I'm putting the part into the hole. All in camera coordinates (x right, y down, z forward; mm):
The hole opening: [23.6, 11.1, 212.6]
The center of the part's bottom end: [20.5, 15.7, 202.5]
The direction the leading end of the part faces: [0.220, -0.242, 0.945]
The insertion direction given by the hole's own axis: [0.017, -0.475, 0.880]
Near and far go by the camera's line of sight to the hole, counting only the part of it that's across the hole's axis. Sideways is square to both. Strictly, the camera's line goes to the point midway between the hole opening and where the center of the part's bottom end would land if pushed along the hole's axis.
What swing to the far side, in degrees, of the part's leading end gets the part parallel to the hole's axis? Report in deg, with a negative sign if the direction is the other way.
-16
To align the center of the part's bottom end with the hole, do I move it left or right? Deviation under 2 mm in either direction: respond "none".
right
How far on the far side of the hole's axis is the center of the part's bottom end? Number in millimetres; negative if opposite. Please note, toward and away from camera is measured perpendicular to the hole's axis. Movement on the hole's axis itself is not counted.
-1
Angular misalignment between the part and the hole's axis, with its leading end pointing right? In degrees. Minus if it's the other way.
9
